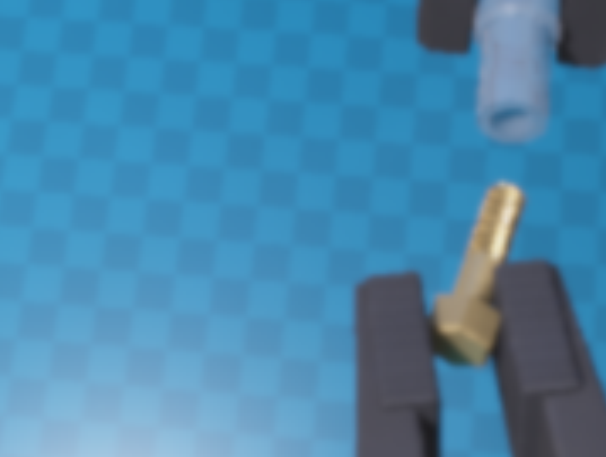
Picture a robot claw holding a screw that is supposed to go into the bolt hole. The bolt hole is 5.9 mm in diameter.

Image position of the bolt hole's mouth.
(512, 121)

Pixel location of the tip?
(507, 196)

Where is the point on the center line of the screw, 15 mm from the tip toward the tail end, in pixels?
(475, 290)

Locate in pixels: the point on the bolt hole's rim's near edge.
(513, 108)

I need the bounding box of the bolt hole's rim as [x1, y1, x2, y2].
[489, 108, 534, 135]

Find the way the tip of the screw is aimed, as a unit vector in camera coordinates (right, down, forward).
[0.32, -0.74, 0.59]

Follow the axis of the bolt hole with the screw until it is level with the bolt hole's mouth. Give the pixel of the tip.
(512, 122)

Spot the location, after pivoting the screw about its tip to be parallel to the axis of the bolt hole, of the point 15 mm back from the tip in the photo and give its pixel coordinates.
(500, 301)

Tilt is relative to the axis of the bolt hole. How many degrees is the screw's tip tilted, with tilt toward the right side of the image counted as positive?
12°

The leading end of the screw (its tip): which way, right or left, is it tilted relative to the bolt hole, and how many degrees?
Right, 12°

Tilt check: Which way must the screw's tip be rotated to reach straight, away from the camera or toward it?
The tip must be rotated 6° toward the camera.
